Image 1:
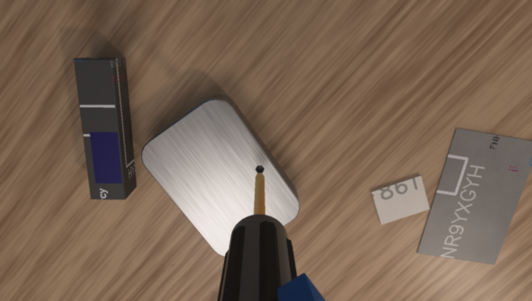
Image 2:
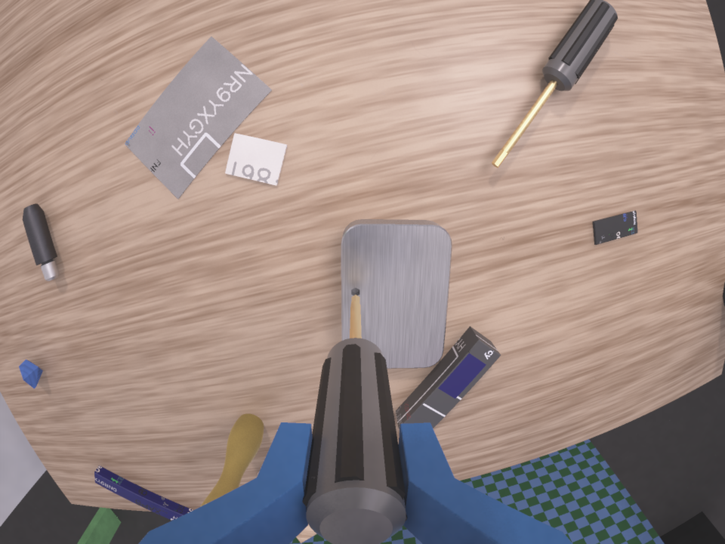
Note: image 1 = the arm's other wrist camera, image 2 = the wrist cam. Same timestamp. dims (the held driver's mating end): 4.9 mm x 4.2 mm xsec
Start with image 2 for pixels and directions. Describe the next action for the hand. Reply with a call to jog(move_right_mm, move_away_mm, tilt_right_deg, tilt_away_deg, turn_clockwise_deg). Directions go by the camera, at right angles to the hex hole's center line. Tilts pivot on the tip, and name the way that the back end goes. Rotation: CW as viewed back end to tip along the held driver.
jog(0.0, 0.2, 0, 0, 0)
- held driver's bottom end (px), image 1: (259, 176)
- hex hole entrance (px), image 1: (259, 169)
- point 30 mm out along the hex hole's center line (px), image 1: (259, 188)
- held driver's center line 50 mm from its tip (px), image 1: (259, 217)
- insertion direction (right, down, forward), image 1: [-0.02, -0.27, 0.96]
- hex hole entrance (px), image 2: (355, 292)
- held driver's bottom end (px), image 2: (355, 298)
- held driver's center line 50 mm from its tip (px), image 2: (355, 341)
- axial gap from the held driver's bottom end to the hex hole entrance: 12 mm
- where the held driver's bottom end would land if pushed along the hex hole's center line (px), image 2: (355, 291)
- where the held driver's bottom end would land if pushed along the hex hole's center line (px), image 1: (259, 169)
